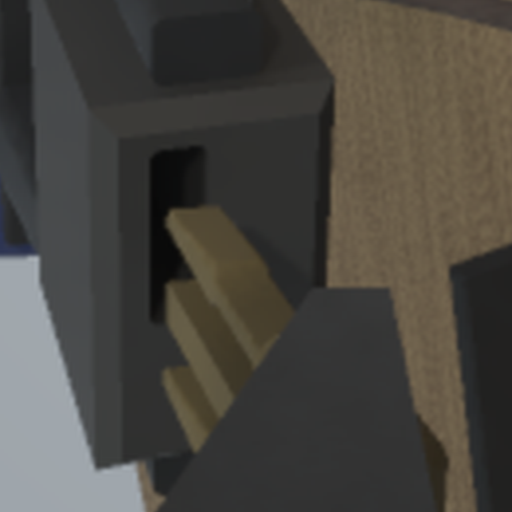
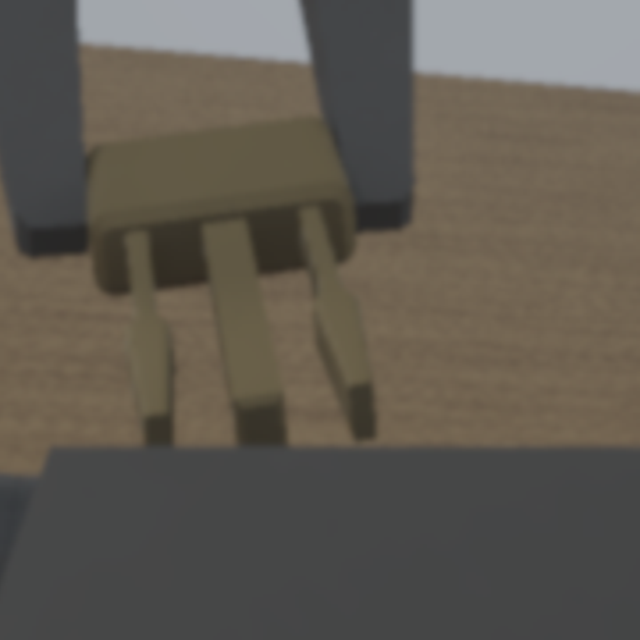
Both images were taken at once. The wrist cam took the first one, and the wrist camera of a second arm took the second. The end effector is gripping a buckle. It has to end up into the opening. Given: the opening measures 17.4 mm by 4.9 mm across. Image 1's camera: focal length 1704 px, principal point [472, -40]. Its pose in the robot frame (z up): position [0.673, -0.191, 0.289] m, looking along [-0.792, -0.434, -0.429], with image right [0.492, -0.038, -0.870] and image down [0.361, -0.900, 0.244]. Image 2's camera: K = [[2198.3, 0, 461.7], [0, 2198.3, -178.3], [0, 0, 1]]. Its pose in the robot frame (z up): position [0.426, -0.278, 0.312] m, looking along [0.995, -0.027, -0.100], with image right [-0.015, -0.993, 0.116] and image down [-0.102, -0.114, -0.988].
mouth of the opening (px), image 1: [178, 237]
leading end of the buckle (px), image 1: [192, 297]
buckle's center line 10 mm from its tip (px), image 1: [223, 350]
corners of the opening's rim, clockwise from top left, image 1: [149, 151], [207, 144], [205, 317], [150, 327]
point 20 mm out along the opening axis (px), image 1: [239, 376]
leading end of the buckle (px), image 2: [262, 427]
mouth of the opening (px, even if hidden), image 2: [265, 534]
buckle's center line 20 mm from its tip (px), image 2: [235, 295]
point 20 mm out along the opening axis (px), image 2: [290, 377]
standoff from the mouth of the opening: 11 mm
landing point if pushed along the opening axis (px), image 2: [246, 514]
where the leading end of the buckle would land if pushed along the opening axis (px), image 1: [162, 228]
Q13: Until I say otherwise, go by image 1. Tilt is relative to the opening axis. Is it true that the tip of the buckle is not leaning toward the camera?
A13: Yes
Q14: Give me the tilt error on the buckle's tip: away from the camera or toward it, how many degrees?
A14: Away from the camera, 10°
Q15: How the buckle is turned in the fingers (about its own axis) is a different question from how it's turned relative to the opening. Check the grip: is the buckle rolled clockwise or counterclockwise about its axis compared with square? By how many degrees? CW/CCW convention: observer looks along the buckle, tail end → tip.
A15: clockwise, 4 deg
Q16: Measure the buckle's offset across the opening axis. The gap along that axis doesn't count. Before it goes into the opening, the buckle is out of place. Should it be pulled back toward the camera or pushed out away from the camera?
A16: Pushed out
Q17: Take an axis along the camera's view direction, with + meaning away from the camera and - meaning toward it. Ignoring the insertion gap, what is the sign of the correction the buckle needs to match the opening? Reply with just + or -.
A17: +
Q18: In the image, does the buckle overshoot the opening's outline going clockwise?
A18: Yes.
